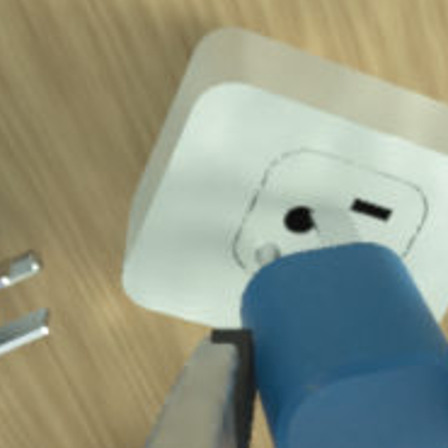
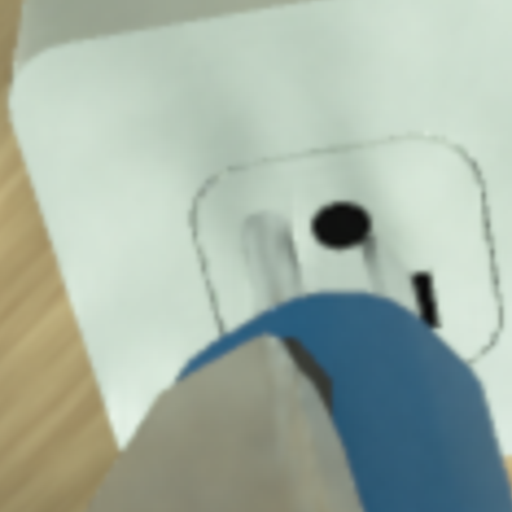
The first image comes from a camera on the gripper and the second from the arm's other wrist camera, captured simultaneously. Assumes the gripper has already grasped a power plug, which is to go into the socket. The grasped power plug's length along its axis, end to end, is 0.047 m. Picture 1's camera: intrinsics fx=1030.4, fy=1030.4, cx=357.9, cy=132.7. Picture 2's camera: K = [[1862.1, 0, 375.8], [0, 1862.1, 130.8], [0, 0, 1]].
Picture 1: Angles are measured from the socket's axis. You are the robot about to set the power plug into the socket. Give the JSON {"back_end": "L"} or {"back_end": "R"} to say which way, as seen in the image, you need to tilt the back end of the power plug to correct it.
{"back_end": "L"}
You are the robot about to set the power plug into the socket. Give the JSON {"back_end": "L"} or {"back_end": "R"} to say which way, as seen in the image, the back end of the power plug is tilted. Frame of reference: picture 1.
{"back_end": "R"}
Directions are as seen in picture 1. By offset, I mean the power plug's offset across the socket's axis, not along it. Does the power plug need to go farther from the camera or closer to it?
Closer to the camera, by 1.6 mm.
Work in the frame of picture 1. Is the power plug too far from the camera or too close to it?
Too far from the camera, by 1.6 mm.
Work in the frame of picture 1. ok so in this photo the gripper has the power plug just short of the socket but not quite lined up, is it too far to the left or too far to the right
too far to the left
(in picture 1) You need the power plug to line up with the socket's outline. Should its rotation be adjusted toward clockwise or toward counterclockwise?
It should be adjusted toward clockwise.
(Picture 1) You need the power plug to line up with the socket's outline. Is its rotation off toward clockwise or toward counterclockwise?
It's off toward counterclockwise.
